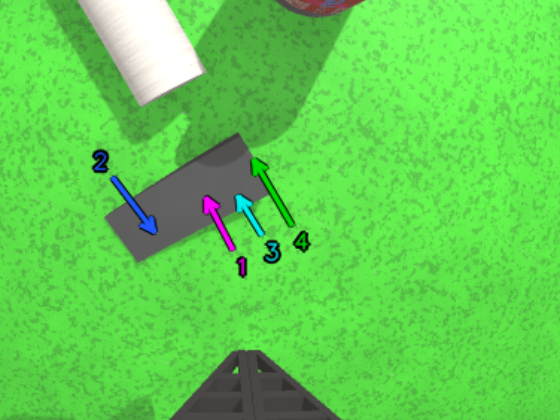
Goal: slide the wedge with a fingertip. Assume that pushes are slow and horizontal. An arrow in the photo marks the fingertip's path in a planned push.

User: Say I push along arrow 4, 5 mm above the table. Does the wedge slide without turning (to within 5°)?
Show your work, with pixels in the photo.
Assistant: The push goes from (291, 224) to (254, 160).
In the photo, it goes mostly up.
The center of mass is at (202, 191).
The push's line passes right of the center of mass.
Pushing up, right of the center of mass, turns it counterclockwise.
Answer: No
